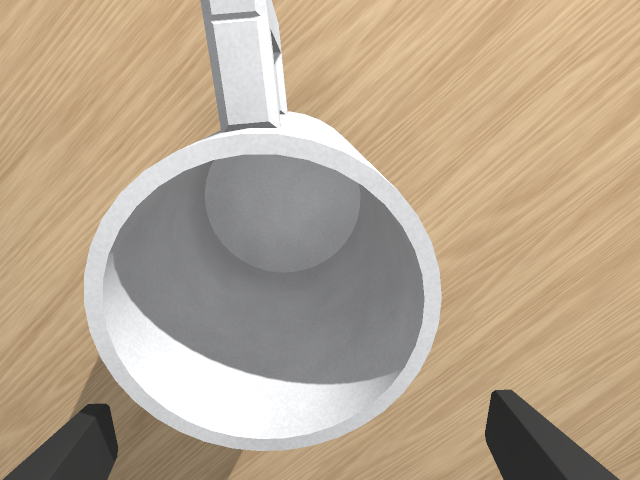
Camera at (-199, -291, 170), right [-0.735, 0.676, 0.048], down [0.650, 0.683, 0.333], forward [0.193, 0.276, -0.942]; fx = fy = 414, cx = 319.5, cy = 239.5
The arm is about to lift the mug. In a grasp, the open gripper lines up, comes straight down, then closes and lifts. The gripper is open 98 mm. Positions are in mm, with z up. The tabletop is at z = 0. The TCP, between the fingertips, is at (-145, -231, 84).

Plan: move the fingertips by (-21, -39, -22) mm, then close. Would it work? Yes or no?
Yes

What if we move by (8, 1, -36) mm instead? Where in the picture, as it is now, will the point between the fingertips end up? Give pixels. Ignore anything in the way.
(290, 357)

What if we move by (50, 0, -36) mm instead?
(205, 423)

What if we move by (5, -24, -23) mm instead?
(237, 327)

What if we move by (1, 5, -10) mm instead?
(313, 406)
